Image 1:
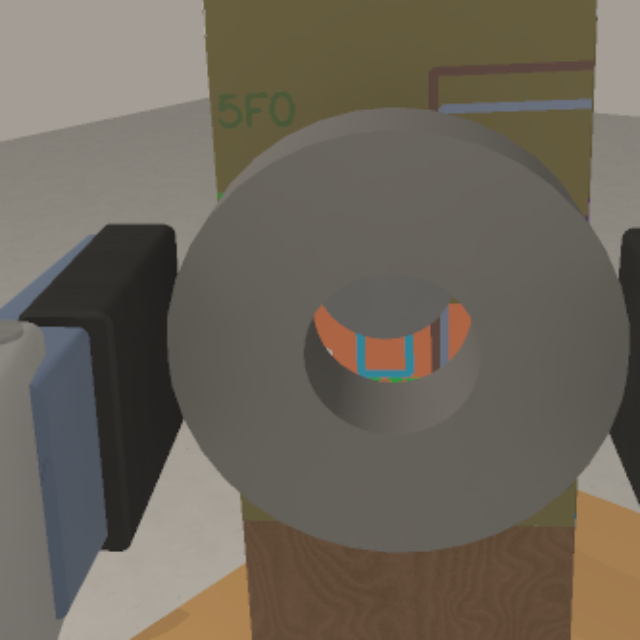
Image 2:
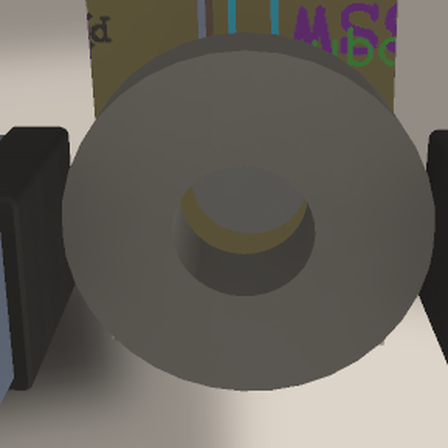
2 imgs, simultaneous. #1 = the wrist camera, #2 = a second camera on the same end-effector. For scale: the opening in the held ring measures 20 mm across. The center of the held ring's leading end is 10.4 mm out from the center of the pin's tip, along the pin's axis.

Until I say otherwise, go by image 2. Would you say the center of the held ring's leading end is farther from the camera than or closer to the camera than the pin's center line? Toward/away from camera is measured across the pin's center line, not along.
closer

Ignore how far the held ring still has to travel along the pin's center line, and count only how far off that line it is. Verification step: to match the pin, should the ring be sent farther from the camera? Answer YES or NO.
YES

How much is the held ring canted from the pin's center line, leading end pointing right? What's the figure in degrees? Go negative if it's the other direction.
0

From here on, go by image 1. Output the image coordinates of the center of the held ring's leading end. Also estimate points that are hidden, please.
(391, 310)

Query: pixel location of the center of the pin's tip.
(384, 273)

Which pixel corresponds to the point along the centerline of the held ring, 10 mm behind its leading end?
(391, 342)

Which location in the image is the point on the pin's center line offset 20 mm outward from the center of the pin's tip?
(382, 330)

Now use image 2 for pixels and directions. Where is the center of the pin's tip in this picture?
(249, 180)

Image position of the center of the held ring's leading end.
(243, 196)

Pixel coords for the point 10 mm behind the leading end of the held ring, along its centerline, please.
(242, 221)

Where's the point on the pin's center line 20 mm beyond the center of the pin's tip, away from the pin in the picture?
(250, 229)

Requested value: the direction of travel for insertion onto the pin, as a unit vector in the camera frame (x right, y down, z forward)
[0.12, -0.31, 0.94]

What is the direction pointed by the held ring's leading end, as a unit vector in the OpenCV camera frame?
[0.12, -0.31, 0.94]

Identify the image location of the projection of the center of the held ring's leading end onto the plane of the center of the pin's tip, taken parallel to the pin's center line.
(243, 173)

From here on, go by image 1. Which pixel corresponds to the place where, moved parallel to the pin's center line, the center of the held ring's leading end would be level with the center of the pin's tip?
(392, 282)
